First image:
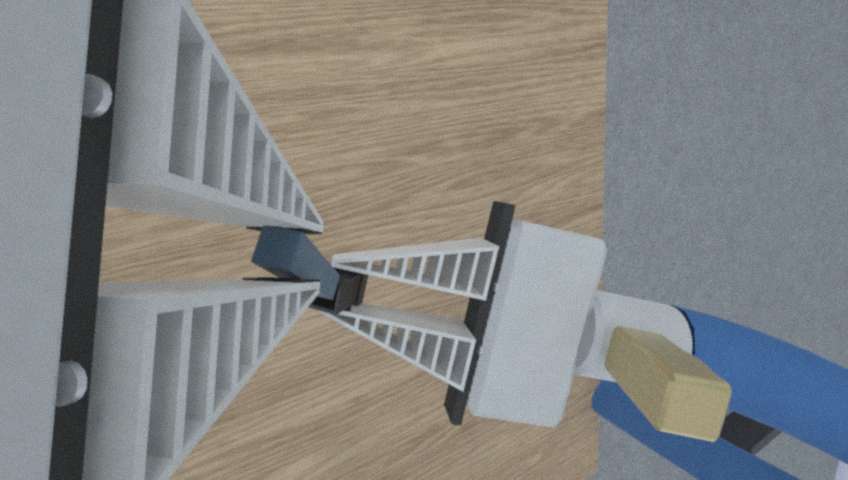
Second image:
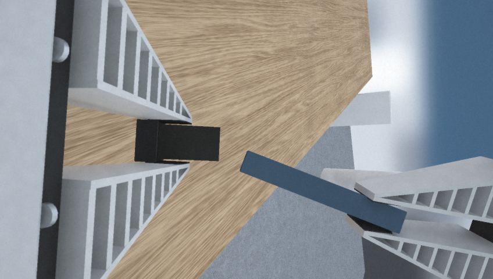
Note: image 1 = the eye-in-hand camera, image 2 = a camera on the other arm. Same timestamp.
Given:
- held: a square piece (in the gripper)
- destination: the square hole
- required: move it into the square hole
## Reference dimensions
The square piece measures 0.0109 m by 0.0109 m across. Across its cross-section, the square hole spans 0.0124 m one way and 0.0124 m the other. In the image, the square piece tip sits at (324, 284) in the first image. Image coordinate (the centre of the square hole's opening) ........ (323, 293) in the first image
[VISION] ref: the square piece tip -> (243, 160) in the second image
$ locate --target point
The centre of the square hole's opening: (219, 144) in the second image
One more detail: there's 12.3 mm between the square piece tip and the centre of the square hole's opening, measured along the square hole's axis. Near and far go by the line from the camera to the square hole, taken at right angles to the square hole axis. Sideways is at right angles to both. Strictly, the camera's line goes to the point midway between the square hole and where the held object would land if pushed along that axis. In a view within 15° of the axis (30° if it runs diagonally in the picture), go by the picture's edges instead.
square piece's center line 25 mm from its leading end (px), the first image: (313, 276)
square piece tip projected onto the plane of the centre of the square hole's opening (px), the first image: (334, 280)
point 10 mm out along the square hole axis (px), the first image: (314, 297)
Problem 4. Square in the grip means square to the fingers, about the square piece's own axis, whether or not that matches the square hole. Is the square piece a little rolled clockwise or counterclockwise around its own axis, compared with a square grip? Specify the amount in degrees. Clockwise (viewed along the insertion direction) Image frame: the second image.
11.6° clockwise
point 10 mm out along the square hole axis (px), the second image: (238, 145)
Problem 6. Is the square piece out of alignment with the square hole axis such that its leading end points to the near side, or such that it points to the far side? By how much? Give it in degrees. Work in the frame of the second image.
8.5° to the far side
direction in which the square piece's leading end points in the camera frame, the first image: [-0.06, 0.22, 0.97]
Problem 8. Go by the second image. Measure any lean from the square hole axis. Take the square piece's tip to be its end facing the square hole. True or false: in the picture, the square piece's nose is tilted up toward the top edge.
True
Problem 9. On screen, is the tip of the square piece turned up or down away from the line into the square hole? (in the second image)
up
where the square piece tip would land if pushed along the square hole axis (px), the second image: (218, 159)
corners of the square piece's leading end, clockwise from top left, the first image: (316, 271), (338, 276), (331, 298), (309, 292)
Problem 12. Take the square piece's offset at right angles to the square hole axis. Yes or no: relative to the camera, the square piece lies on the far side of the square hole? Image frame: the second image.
No
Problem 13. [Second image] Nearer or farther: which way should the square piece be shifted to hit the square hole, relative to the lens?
Farther
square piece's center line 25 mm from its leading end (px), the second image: (290, 178)
